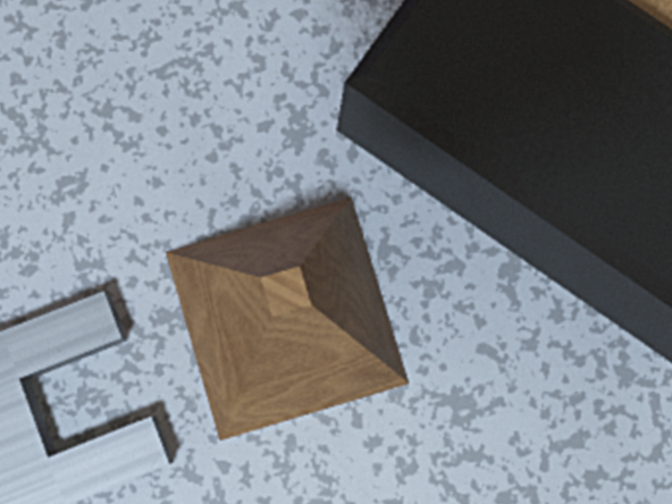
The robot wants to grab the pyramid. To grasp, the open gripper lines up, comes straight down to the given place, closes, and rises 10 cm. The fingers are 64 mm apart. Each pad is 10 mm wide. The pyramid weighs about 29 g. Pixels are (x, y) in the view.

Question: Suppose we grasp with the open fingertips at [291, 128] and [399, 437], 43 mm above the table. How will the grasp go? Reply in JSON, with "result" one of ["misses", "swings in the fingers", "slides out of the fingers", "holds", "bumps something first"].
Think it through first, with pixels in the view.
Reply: Way in: clear.
The fingers overlap it by 8 mm from their tips.
Width at the pads: 17 mm
Once gripped, the pads press on it about 20° from head-on.
Weight: about 29 g
Center of mass: [286, 310], 8 mm horizontally from the middle of where it's gripped
The pads can hold that.
Answer: {"result": "holds"}
